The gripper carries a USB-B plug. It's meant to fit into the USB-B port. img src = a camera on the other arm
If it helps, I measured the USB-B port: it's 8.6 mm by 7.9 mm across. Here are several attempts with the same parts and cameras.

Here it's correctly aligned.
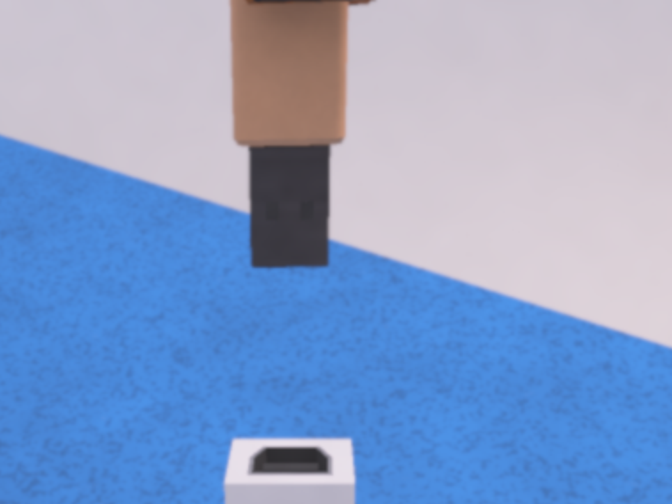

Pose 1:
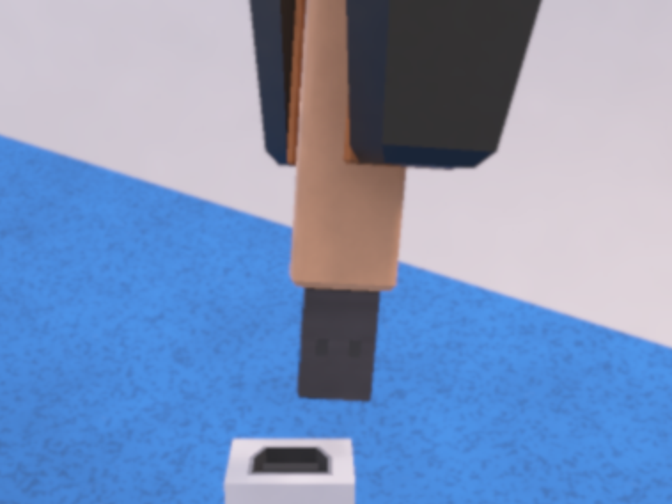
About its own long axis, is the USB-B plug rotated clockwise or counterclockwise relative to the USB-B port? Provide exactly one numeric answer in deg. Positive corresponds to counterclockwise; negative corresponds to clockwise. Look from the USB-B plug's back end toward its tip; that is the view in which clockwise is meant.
3

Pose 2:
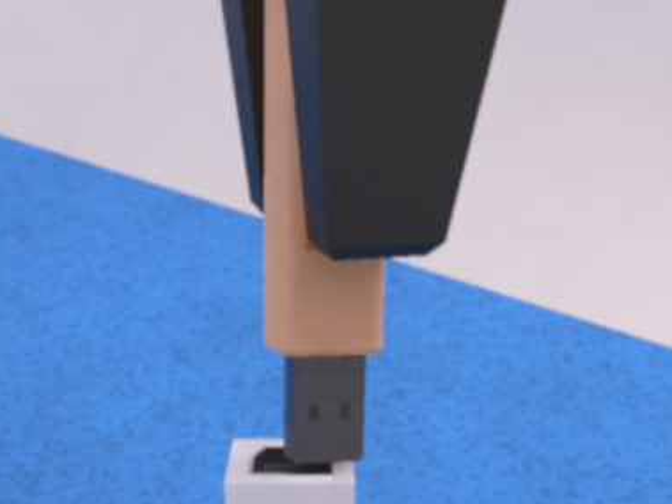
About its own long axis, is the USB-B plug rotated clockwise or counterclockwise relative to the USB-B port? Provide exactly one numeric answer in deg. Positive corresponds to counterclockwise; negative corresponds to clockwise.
16
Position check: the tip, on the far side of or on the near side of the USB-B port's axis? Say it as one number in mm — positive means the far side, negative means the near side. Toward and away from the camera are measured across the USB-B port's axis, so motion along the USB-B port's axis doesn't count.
-0.9

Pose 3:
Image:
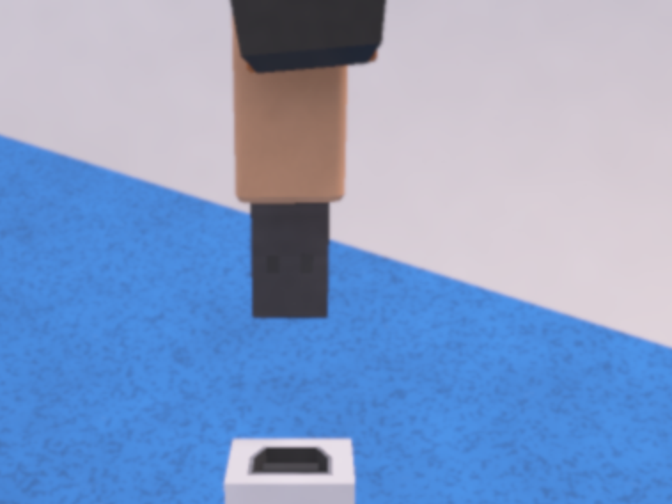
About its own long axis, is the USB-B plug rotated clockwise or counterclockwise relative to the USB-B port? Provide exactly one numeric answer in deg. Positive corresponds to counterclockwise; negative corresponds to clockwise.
0
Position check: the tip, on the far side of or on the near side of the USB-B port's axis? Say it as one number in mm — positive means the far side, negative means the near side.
0.0

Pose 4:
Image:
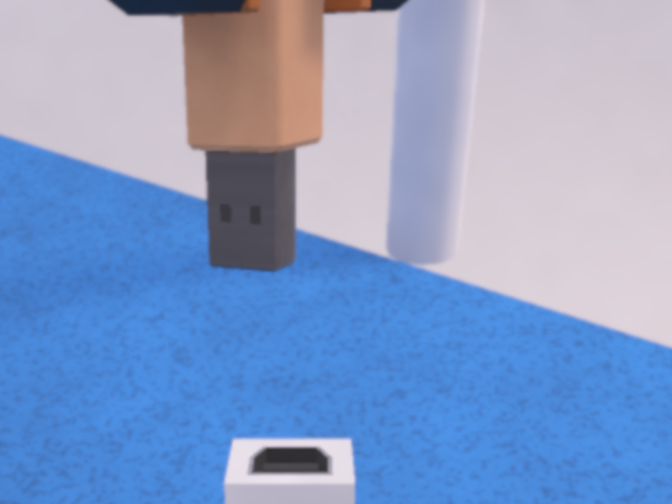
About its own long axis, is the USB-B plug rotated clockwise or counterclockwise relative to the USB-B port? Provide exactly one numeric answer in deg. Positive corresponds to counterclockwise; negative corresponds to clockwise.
-25
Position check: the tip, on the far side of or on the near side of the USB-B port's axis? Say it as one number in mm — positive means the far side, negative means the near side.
2.5

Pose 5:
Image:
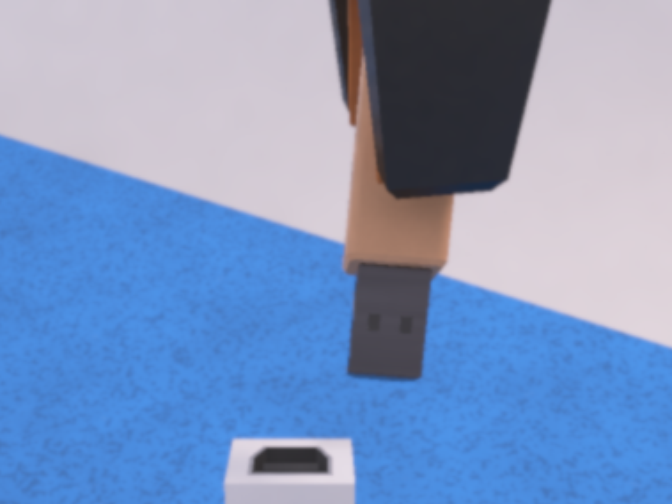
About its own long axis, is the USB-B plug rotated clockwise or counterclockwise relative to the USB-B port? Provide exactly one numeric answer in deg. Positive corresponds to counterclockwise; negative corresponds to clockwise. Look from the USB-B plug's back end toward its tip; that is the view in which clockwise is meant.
0
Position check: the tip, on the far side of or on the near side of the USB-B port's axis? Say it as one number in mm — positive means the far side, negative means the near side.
2.4

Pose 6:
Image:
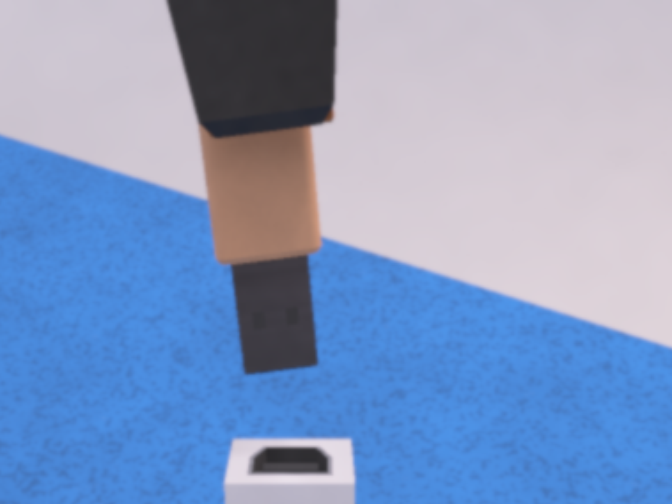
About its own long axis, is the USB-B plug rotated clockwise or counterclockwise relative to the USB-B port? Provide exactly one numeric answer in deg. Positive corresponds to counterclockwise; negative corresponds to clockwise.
5
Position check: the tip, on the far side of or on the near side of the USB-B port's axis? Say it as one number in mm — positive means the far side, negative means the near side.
-0.6

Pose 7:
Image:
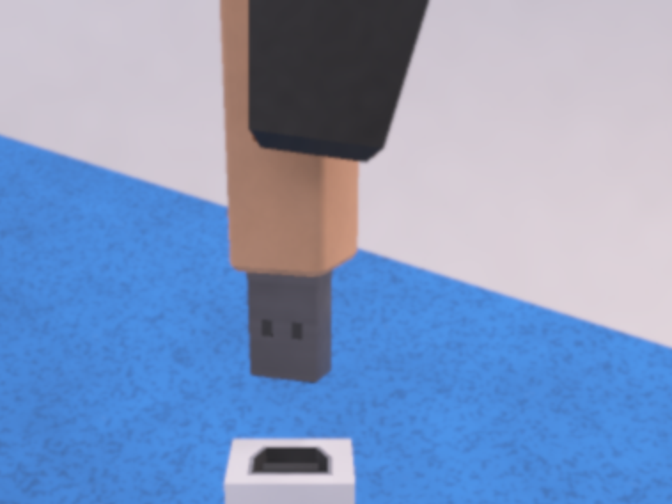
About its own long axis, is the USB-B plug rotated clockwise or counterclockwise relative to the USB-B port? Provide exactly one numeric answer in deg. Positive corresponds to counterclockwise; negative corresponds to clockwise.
-22
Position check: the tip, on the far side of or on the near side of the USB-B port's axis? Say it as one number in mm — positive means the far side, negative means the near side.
1.4
